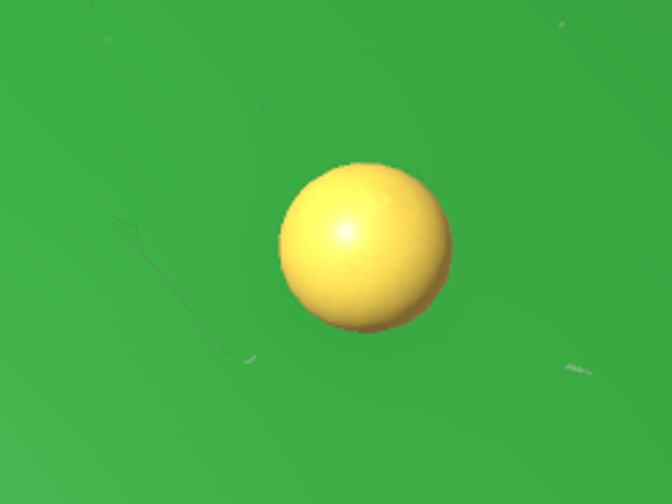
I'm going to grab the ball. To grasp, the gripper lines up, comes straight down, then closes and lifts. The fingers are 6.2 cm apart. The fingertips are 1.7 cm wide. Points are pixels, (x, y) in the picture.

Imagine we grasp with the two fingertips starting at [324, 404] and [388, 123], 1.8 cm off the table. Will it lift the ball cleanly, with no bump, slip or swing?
Yes
